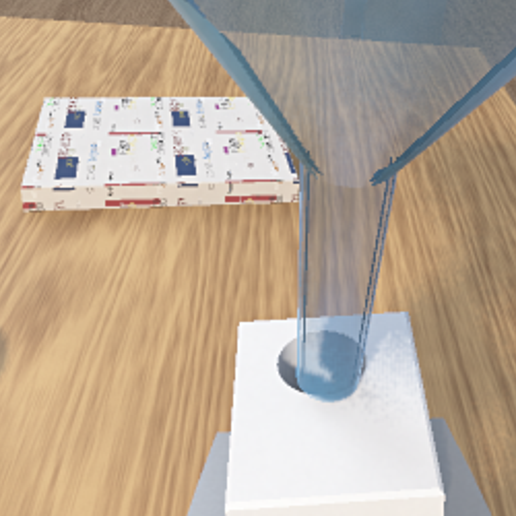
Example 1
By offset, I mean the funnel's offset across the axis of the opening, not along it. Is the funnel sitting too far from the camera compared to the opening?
No

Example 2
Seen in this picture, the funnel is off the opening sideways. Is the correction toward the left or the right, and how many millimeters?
Toward the left, 1 mm

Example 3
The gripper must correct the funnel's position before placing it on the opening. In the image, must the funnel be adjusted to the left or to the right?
To the left

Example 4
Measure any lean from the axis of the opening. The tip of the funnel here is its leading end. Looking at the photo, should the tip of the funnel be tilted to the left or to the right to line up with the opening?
To the right.

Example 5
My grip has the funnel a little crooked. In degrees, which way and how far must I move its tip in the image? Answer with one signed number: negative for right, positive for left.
-6°

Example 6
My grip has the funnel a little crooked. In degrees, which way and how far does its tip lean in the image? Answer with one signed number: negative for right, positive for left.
6°

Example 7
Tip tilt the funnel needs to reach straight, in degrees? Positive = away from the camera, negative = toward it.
-5°

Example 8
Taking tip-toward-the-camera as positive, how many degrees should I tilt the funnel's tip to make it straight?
5 degrees
